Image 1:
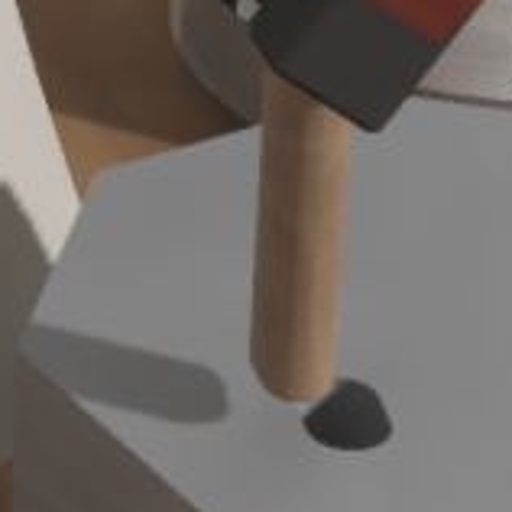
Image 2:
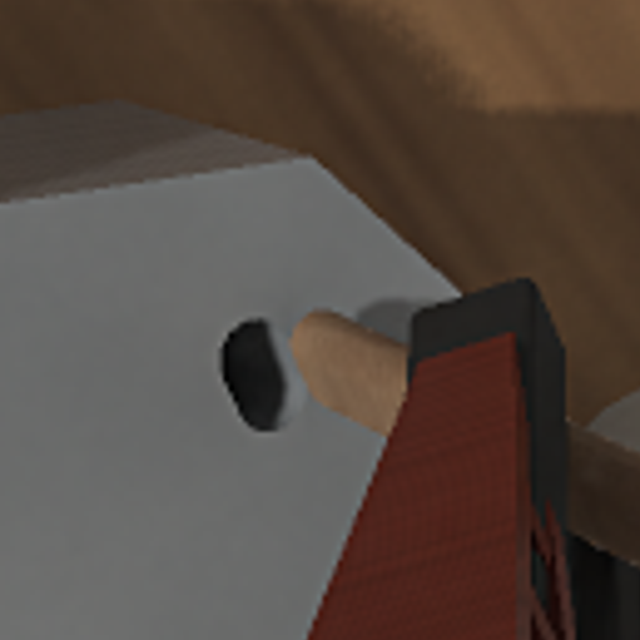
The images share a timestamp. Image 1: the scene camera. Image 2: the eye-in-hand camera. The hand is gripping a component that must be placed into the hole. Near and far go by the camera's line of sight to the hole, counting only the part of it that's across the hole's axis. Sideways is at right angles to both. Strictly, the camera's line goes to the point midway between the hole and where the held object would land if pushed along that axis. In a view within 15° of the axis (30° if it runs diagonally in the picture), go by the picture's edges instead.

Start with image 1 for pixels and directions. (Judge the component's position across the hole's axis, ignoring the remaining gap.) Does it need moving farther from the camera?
Yes.
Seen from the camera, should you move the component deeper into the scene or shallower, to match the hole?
Deeper
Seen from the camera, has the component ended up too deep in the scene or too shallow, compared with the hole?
Too shallow
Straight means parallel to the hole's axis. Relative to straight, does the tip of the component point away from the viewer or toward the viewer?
toward
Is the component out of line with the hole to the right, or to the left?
left
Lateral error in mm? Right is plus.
-3 mm
